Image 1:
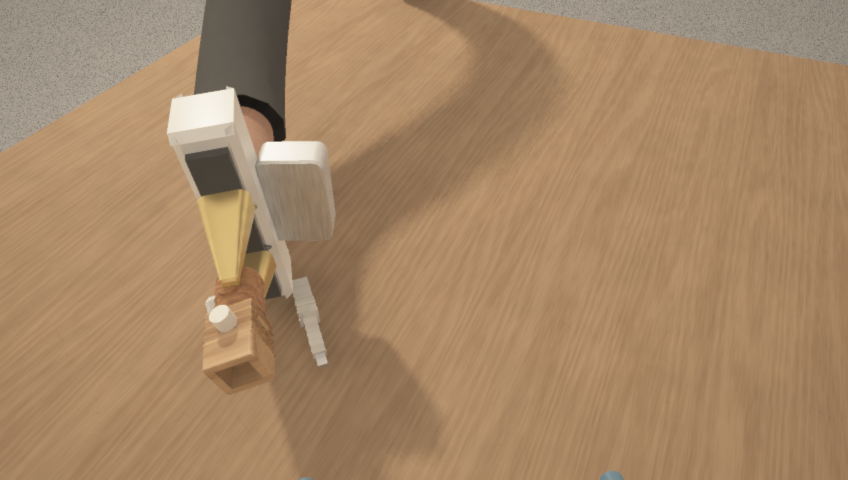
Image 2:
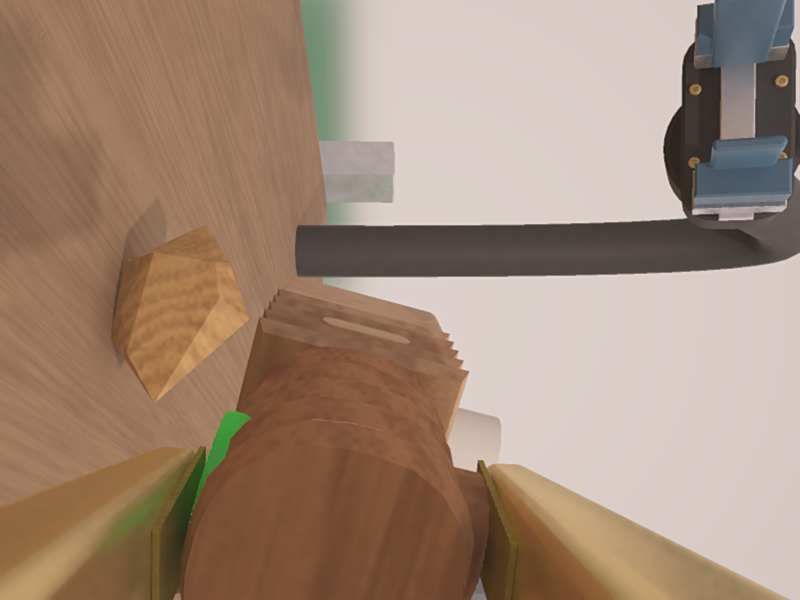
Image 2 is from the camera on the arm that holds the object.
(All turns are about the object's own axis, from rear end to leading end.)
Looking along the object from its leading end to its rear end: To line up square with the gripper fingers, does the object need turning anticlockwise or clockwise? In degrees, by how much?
11 degrees clockwise

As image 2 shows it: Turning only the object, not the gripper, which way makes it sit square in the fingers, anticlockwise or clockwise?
Anticlockwise

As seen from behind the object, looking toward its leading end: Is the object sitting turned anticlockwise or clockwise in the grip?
Clockwise

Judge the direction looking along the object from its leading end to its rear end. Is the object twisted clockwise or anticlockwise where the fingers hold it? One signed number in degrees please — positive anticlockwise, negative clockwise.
+11

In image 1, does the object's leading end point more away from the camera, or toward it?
Toward
